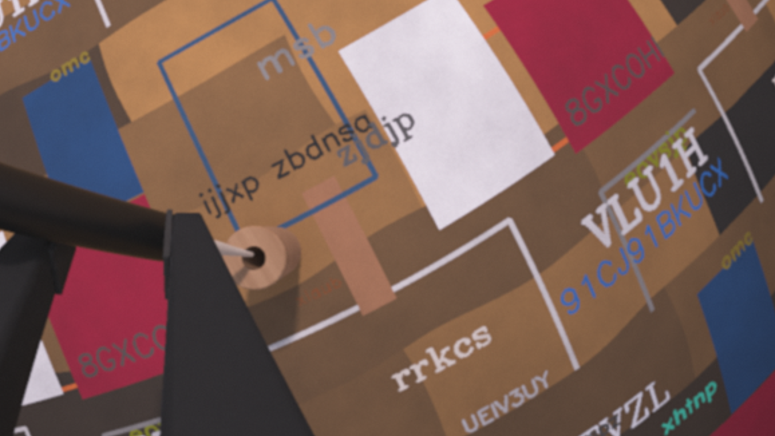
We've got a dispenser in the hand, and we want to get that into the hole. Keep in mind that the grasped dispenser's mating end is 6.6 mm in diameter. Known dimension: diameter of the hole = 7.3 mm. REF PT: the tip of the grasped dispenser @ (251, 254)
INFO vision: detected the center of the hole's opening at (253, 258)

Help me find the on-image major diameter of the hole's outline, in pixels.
24
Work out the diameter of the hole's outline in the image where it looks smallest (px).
24
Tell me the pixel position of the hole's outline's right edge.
(265, 257)
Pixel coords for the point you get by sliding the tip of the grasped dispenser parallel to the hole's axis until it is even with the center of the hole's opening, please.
(253, 254)
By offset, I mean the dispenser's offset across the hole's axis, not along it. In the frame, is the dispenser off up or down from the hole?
up
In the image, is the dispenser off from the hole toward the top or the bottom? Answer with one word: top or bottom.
top
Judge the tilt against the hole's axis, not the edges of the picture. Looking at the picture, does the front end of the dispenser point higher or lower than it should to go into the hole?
lower
